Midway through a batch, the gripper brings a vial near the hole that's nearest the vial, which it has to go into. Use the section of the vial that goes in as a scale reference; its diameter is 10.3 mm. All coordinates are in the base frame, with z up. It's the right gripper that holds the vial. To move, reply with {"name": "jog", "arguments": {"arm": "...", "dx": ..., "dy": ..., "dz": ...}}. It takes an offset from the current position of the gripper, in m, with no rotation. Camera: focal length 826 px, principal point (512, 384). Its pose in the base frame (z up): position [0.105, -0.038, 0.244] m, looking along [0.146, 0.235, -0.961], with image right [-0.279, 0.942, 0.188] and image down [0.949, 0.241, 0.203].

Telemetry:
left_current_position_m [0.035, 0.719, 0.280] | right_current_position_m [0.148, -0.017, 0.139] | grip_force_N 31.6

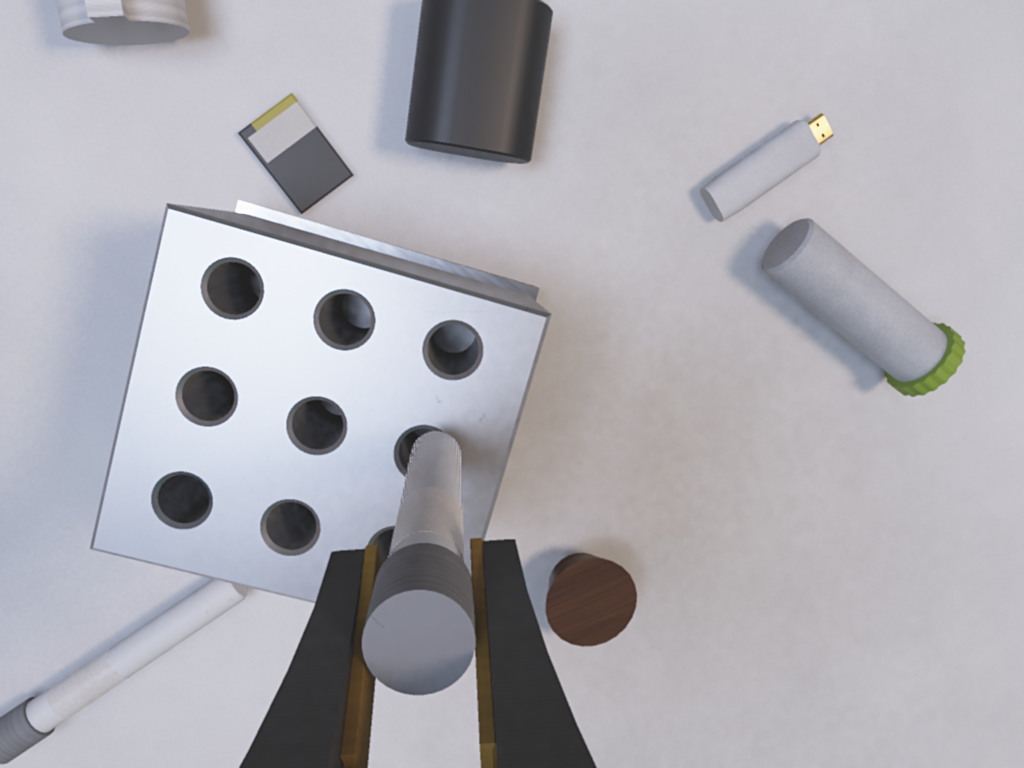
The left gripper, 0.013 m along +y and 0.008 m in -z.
{"name": "jog", "arguments": {"arm": "left", "dx": 0.000, "dy": 0.013, "dz": -0.008}}
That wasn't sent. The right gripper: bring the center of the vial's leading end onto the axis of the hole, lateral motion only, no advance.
{"name": "jog", "arguments": {"arm": "right", "dx": 0.002, "dy": -0.002, "dz": 0.000}}
